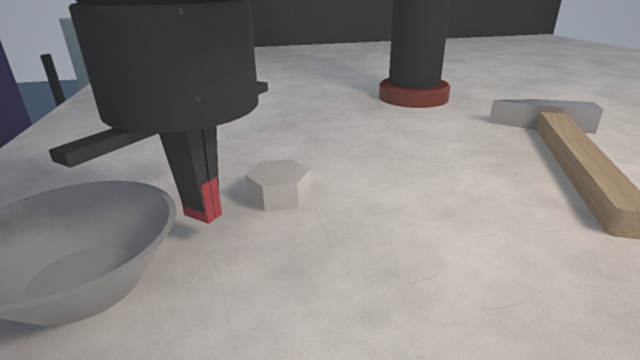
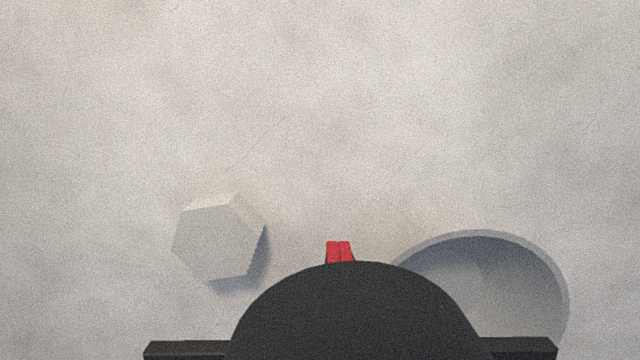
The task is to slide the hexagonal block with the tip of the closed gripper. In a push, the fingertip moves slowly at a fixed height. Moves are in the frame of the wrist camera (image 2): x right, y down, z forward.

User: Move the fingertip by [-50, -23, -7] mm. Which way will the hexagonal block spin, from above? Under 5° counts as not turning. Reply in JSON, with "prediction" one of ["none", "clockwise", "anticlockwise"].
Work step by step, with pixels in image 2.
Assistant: The push goes from [337, 258] to [239, 215].
In image 2, it goes mostly left.
The center of mass is at [220, 235]. Projected to the push's height, it's at [217, 240].
The push's line passes above the center of mass.
Pushing left, above the center of mass, turns it counterclockwise.
Answer: {"prediction": "anticlockwise"}
